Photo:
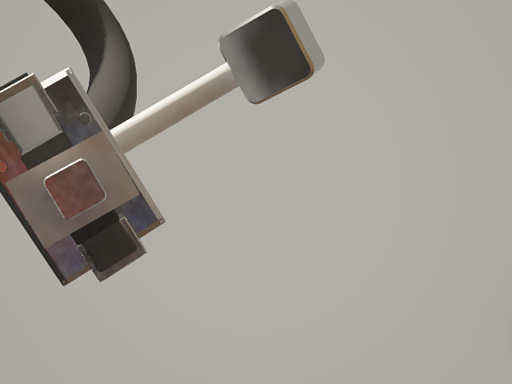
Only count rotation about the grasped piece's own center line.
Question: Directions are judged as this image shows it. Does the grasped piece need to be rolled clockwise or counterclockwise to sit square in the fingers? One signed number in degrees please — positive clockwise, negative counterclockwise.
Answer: -2
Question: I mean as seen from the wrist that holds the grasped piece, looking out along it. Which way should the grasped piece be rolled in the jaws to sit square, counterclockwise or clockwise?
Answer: Clockwise
